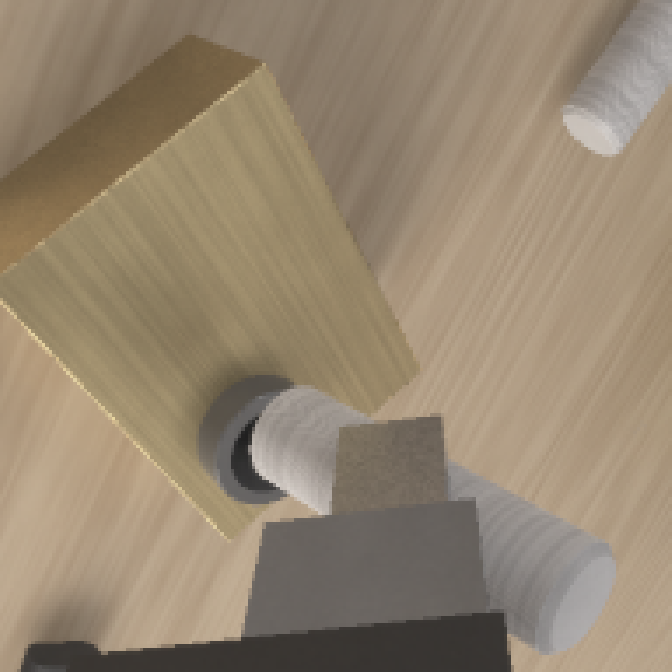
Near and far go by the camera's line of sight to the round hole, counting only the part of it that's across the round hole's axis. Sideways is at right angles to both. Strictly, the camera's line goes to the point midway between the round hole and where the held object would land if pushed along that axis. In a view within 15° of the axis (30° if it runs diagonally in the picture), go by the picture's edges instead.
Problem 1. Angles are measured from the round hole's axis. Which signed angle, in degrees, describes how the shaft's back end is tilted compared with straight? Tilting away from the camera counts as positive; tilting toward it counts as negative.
+5°
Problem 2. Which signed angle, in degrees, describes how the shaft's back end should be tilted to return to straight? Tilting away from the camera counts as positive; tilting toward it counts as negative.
-5°
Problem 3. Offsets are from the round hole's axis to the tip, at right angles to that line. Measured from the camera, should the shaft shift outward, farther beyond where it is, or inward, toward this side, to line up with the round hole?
Outward
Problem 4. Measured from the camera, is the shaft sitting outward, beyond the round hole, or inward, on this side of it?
Inward
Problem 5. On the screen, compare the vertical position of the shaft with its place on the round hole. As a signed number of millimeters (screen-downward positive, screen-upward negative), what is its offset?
-3.8 mm
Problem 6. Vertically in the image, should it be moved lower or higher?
Lower
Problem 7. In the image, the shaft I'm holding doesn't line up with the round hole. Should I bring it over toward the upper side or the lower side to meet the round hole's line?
lower
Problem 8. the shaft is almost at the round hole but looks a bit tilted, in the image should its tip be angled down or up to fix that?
its tip should be angled up.
